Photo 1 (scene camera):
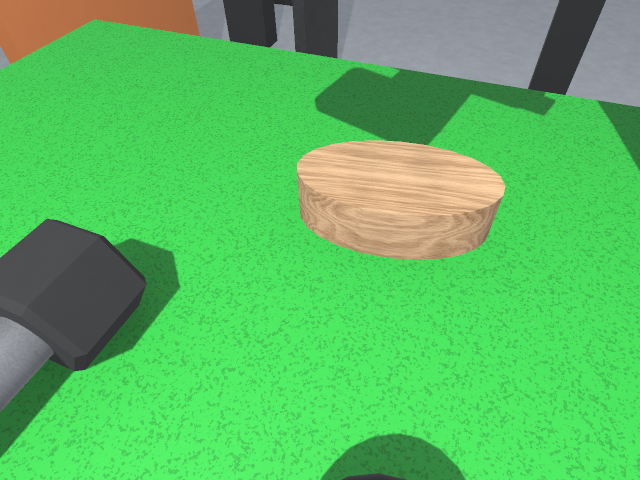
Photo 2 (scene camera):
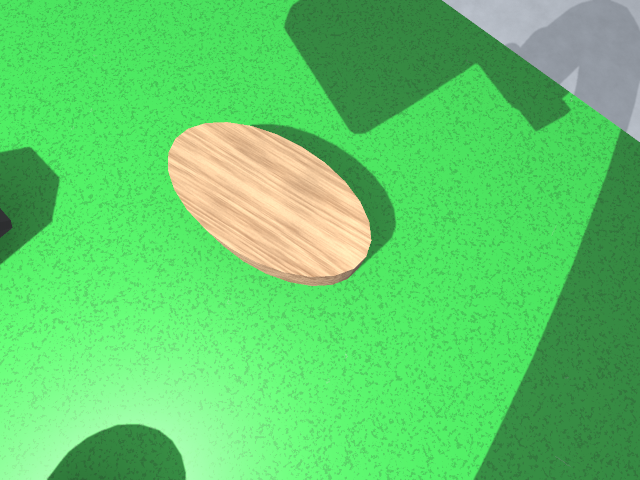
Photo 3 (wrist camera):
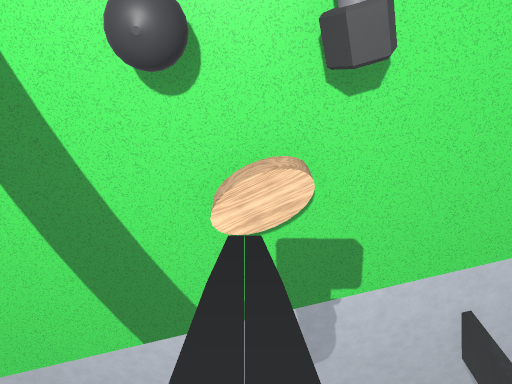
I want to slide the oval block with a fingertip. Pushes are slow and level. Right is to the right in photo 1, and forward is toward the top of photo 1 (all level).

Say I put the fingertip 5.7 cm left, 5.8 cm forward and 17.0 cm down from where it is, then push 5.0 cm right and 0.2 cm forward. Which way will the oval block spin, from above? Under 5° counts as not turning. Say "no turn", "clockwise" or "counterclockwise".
no turn
